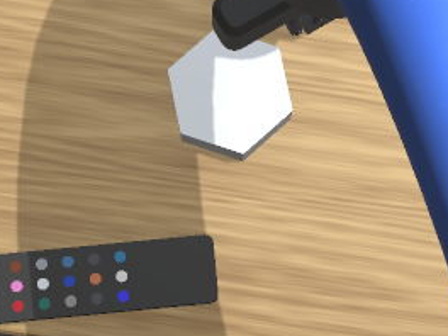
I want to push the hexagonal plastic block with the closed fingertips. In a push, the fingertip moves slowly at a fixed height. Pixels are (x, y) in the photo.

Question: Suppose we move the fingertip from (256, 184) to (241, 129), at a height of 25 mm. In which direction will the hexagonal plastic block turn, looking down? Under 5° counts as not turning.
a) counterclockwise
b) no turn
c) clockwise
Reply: b
